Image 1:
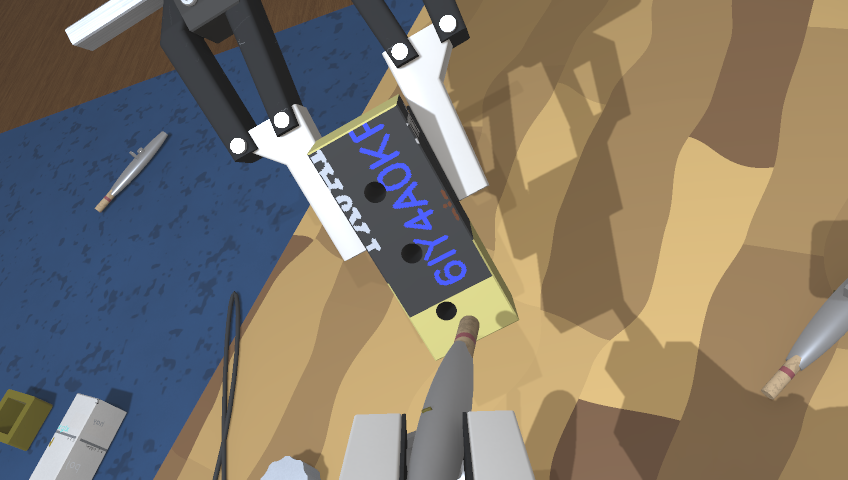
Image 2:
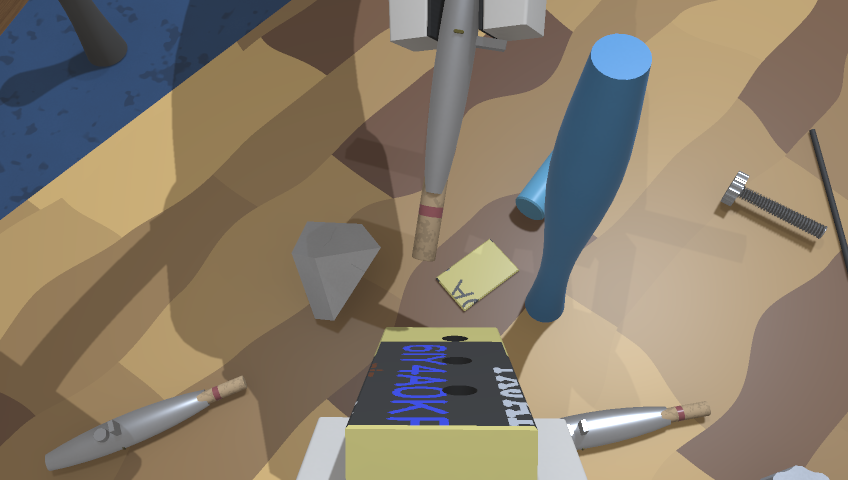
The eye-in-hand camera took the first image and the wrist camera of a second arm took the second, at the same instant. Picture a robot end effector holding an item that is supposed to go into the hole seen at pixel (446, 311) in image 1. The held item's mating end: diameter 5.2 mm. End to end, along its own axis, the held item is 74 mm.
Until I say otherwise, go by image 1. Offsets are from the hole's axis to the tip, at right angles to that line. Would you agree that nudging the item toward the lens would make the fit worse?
Yes
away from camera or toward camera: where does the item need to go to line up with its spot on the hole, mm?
away from camera, 4.2 mm
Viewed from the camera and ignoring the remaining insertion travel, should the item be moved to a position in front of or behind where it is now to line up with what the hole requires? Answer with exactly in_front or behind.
behind
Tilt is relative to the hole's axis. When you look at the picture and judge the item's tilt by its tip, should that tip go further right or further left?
The tip should go further left.
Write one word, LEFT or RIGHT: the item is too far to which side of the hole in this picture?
RIGHT
